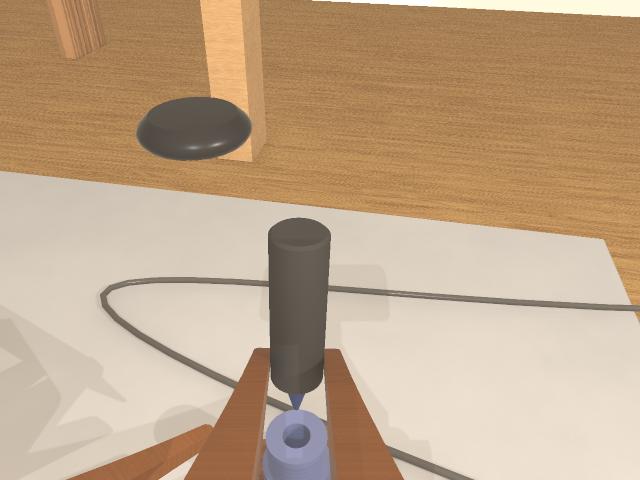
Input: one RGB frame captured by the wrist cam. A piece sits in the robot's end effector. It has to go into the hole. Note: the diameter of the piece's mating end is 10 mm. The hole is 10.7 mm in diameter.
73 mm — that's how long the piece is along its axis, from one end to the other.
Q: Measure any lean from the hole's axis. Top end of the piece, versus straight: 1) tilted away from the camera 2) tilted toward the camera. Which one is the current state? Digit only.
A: 1
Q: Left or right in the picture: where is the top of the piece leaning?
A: Right
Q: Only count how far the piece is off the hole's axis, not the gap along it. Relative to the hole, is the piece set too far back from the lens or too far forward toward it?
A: Too far forward toward the lens, 2.4 mm.
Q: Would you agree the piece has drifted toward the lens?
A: Yes
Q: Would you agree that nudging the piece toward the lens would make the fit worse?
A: Yes
